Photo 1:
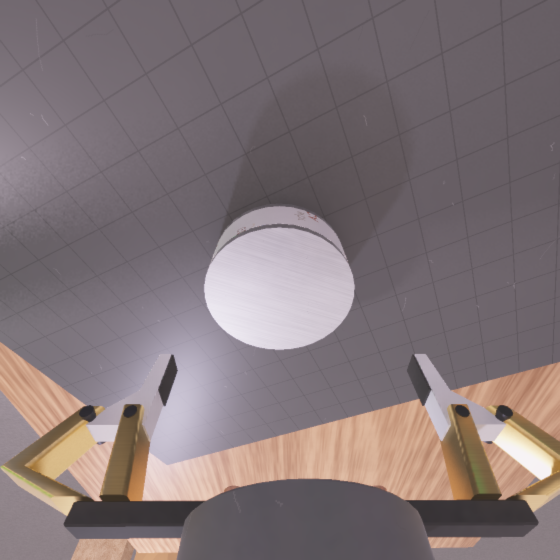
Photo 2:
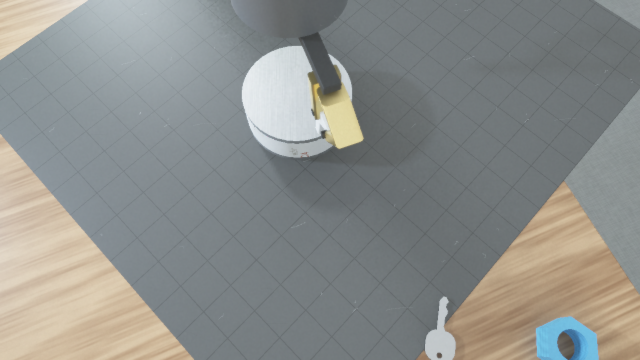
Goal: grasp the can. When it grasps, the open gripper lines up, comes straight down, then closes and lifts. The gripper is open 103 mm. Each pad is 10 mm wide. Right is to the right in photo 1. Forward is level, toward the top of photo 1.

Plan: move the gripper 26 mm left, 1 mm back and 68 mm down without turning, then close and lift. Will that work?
No.

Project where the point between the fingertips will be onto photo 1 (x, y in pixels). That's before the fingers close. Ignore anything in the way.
(247, 279)
